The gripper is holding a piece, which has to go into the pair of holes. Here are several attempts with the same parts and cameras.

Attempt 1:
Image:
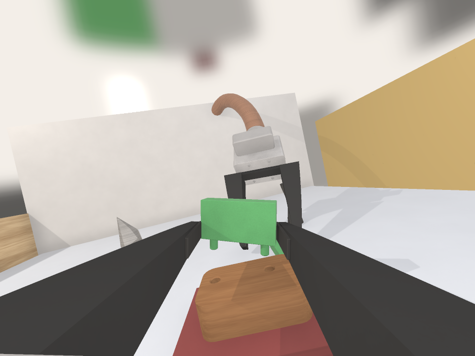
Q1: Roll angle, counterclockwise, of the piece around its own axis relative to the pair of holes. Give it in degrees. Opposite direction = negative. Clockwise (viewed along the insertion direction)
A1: -15
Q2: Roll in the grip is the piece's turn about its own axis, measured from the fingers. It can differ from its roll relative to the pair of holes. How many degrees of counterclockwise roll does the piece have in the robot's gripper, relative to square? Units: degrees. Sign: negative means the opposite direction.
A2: -14
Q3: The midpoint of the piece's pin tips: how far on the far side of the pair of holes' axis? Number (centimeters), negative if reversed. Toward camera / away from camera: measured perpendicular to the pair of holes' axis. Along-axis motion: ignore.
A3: 0.7
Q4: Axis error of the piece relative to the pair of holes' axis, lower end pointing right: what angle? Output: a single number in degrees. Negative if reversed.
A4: -12
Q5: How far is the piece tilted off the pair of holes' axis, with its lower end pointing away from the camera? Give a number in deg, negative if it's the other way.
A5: 1
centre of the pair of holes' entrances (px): [242, 274]

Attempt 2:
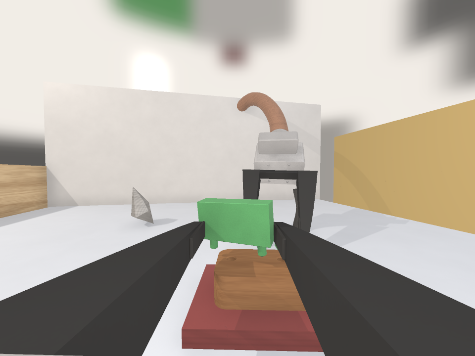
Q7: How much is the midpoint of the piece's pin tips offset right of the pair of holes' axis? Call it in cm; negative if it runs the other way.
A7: -1.6
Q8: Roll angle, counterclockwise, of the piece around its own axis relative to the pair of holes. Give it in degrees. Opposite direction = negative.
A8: -22
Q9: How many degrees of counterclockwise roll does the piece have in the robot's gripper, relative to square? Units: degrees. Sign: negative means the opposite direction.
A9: -21
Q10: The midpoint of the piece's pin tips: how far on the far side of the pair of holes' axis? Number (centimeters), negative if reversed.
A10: -0.5
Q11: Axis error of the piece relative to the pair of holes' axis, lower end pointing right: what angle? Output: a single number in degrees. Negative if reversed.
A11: 4
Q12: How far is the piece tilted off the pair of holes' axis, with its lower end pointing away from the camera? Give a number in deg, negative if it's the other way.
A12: 5
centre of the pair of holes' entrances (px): [256, 258]

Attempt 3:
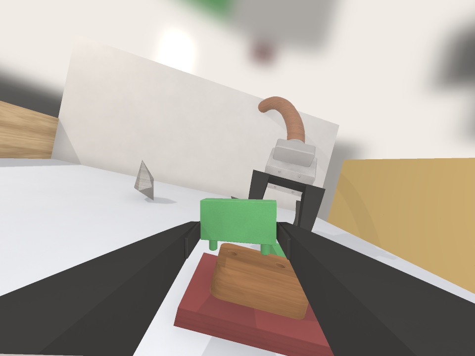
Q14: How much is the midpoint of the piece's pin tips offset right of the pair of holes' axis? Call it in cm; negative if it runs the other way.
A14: -1.6
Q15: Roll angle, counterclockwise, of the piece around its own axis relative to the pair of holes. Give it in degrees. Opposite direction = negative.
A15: -10
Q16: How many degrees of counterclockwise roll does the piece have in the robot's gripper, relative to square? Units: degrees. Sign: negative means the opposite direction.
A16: -10
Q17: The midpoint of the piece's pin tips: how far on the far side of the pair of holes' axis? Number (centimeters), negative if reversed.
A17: -1.2
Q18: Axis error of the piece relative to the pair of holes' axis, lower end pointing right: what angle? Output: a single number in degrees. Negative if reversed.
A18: 14
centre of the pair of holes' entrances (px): [256, 258]
